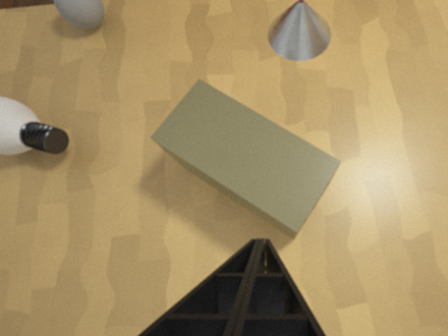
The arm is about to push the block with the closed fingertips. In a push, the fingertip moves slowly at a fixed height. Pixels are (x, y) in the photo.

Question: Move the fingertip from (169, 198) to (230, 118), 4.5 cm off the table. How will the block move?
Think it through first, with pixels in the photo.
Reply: In the photo, it goes mostly up.
The center of mass is at (250, 165). Projected to the push's height, it's at (248, 160).
The push's line passes left of the center of mass.
Pushing up, left of the center of mass, turns it clockwise.
Answer: It slides, and turns clockwise by about 40° (seen from above).
